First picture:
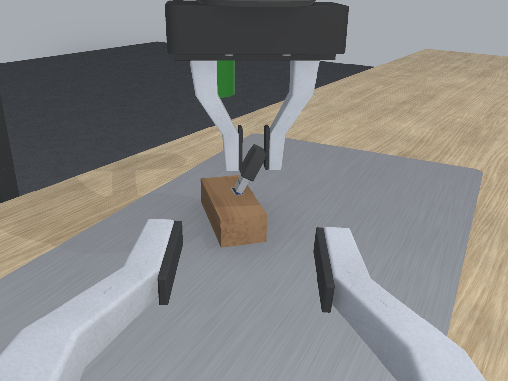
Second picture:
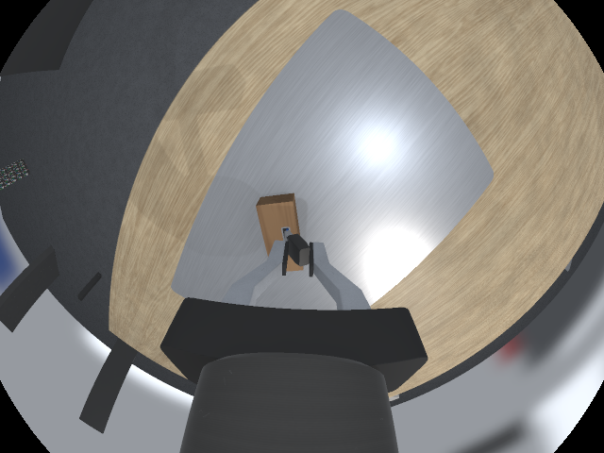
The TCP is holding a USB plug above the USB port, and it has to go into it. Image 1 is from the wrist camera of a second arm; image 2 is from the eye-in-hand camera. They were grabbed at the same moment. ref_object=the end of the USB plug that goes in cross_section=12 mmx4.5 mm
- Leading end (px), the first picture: [237, 190]
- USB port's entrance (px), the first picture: [237, 191]
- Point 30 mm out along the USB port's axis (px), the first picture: [237, 149]
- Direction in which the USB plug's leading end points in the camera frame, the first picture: [-0.46, 0.85, 0.26]
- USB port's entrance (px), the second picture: [286, 234]
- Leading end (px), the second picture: [286, 237]
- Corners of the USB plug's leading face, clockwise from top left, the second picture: [284, 231], [289, 230], [289, 242], [284, 243]
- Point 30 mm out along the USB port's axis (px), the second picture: [283, 256]
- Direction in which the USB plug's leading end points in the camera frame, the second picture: [-0.45, -0.40, 0.80]
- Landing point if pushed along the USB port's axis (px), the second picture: [286, 236]
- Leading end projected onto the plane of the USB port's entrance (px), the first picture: [237, 191]

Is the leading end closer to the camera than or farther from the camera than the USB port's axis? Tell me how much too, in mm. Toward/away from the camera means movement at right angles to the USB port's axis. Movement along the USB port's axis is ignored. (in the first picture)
1.3 mm closer

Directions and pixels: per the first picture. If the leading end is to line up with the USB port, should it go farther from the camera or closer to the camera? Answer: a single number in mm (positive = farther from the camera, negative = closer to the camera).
1.3

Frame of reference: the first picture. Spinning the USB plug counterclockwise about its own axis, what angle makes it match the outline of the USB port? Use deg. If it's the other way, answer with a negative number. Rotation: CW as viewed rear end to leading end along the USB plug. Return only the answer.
10

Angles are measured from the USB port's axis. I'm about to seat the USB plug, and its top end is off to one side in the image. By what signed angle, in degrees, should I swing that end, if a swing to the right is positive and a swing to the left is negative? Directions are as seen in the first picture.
-27°

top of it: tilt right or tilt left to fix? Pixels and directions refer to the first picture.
left

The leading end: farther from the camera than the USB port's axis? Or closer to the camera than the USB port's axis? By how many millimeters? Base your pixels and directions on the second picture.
1.3 mm farther
